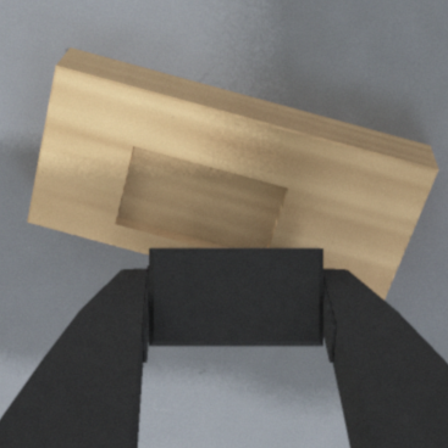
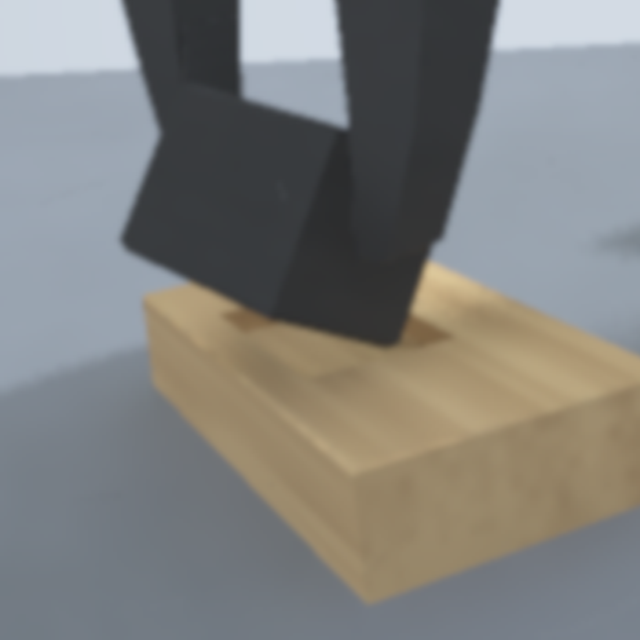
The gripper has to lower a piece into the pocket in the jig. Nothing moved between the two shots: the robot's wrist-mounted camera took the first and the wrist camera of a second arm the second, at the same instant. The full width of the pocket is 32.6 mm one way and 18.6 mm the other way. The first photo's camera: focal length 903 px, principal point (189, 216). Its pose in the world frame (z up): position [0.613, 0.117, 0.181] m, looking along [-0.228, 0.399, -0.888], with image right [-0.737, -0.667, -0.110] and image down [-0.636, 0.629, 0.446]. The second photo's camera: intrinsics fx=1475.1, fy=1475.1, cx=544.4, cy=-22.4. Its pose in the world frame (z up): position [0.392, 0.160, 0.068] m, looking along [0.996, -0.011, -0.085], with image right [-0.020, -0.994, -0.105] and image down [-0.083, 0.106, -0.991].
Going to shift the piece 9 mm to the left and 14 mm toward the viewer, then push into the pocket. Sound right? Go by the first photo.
Not yet. Tilt the piece's back end 29 deg away from the viewer, pivoting on its leading end. Turn it 15 deg clockwise, as seen from its back end. Then make that move, and guide it straight in.
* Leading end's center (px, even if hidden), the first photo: (231, 291)
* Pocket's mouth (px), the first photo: (200, 206)
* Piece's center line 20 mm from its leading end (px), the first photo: (236, 297)
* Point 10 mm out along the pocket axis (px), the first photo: (195, 228)
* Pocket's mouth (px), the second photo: (331, 325)
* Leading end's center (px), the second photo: (251, 298)
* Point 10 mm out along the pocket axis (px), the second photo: (321, 245)
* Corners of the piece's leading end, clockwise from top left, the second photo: (126, 251), (236, 281), (385, 349), (270, 320)
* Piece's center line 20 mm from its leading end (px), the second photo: (313, 129)
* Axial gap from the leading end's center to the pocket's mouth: 9 mm
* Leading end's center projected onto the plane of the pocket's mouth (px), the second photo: (261, 374)
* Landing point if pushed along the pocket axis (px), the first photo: (233, 270)
